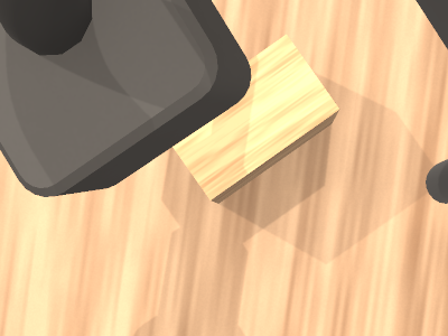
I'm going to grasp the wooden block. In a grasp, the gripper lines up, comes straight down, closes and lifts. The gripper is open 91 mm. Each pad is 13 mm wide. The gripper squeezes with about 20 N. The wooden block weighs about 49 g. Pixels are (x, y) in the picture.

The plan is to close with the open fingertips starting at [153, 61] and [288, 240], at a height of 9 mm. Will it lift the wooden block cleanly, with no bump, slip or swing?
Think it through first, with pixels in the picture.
Way in: clear.
The fingers overlap it by 33 mm from their tips.
Width at the pads: 33 mm
Once gripped, the pads press on it head-on.
Weight: about 49 g
Center of mass: [250, 124], 15 mm horizontally from the middle of where it's gripped
The pads can hold that.
Answer: Yes
